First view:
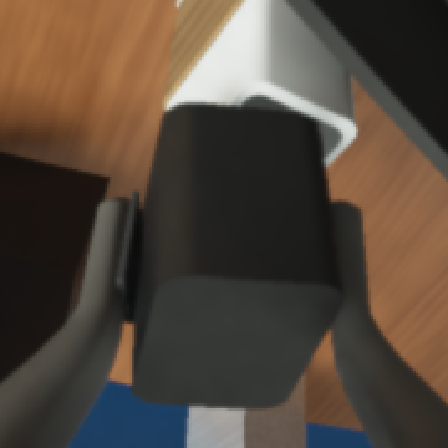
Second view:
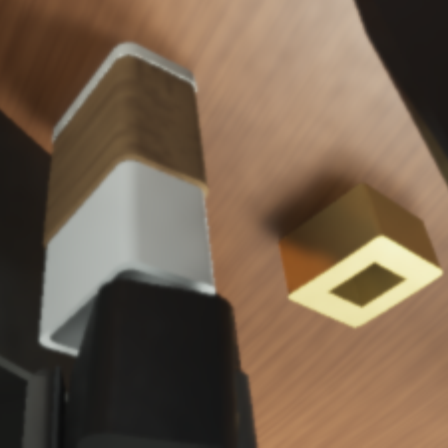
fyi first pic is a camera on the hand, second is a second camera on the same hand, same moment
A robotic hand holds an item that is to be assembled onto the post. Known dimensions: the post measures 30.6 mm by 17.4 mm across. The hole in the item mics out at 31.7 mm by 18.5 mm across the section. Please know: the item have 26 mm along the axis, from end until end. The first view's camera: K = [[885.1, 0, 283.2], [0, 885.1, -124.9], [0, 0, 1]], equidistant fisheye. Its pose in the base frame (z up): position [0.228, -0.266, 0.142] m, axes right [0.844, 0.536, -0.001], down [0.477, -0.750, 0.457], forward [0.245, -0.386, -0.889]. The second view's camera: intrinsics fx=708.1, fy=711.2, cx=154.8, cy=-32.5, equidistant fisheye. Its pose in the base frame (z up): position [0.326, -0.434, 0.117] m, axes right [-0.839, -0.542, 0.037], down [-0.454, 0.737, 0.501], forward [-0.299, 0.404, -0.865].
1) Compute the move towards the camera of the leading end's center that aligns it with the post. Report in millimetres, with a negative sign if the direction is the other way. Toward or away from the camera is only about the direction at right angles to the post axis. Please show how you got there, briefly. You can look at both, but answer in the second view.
The second view: leading end at (145, 346), post at (123, 319)
The first view: leading end at (223, 187), post at (250, 170)
Let g be the gap along the axis, d the offset away from the second view's camera, and s the offset to the right in the second view
s ≈ 3.6 mm
In the second view it looks 4.5 mm out along the axis: 0.85 g + 0.52 d - 0.01 s = 4.5
In the first view it looks 2.5 mm out along the axis: 0.72 g - 0.69 d + 0.03 s = 2.5
Solving: g = 4.6 mm, d = 1.3 mm
Answer: 1.3
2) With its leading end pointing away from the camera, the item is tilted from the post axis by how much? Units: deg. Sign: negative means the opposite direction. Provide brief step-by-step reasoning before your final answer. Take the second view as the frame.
If it were straight, the item would be seen about 61° from end-on
It's seen about 56° from end-on
Its tail end leans 61 - 56 = 5° towards the camera, so its leading end points away from the camera
Answer: 5
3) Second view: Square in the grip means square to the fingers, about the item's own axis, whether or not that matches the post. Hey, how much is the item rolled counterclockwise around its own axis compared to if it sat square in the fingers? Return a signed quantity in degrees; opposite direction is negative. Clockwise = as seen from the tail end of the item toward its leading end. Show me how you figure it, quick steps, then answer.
Across its leading end, its midline runs from (83, 335) to (206, 355)
Square in the fingers, that would run from (82, 343) to (209, 347)
So it's rolled about 13° clockwise
Answer: -13
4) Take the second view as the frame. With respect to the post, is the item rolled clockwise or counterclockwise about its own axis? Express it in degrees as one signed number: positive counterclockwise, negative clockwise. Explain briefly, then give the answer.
Across its leading end, its midline runs from (83, 335) to (206, 355)
Matched to the post, that would run from (90, 324) to (197, 365)
So it's rolled about 19° counterclockwise
Answer: 19
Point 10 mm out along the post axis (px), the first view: (248, 223)
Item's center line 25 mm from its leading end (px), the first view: (228, 347)
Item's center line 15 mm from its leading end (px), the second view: (141, 425)
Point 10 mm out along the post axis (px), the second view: (123, 371)
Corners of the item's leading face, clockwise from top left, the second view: (103, 272), (239, 295), (180, 402), (67, 384)
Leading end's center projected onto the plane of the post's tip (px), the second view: (145, 323)
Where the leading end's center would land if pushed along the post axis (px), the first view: (224, 163)
